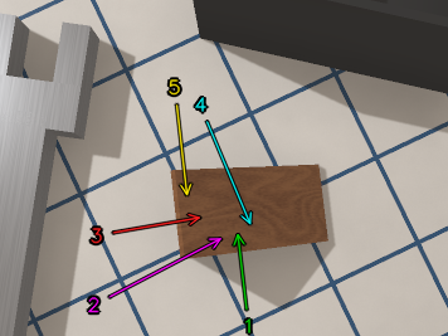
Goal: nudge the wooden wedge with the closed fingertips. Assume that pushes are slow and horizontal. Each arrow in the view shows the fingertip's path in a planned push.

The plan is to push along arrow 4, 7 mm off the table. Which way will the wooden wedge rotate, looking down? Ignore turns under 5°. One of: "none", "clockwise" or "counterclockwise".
clockwise
